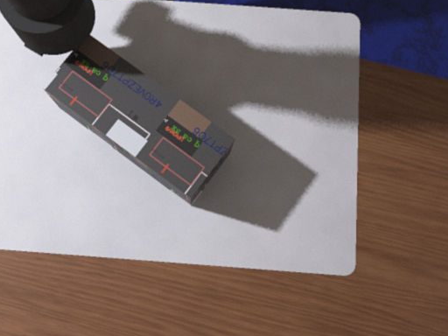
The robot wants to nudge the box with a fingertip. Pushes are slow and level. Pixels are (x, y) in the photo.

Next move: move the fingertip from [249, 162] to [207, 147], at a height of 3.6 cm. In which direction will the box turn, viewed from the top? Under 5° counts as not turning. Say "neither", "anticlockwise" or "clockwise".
neither
